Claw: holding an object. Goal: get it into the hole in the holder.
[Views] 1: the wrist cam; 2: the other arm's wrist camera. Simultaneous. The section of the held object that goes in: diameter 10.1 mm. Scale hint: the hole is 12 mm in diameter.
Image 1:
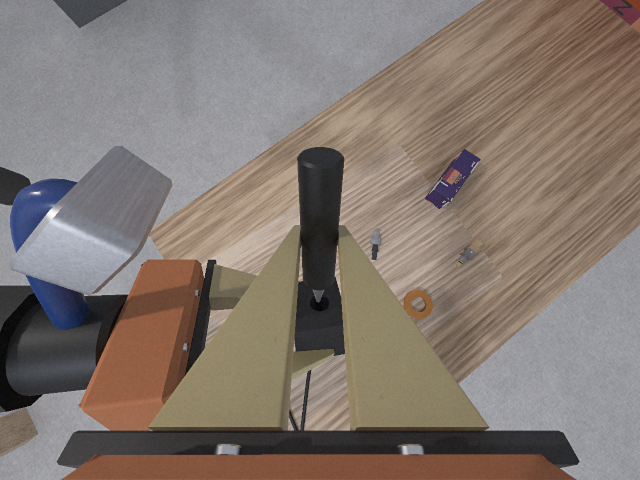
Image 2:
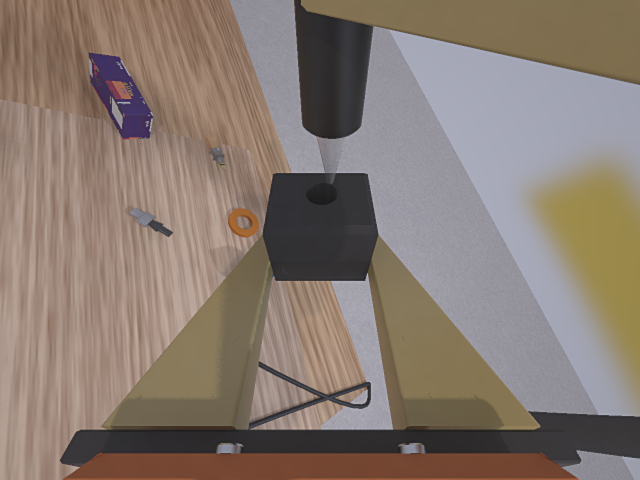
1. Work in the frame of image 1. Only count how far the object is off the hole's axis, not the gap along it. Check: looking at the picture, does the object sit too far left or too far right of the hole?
Too far left
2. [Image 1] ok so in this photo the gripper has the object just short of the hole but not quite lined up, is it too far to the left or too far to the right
too far to the left
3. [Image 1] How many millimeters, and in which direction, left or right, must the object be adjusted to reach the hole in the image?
0.9 mm, right
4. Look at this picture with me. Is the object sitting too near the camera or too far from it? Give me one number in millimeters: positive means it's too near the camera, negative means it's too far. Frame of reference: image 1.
+3.1 mm
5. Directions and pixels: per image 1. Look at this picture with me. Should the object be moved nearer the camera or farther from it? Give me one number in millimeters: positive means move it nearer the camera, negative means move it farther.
-3.1 mm
